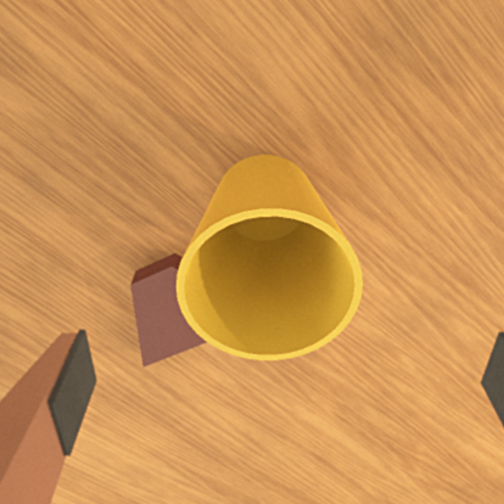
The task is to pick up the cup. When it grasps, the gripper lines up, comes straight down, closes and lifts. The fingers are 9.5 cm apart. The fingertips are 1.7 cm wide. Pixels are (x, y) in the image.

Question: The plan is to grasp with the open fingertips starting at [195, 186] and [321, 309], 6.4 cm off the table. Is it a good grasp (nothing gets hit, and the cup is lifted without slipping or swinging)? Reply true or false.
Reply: true
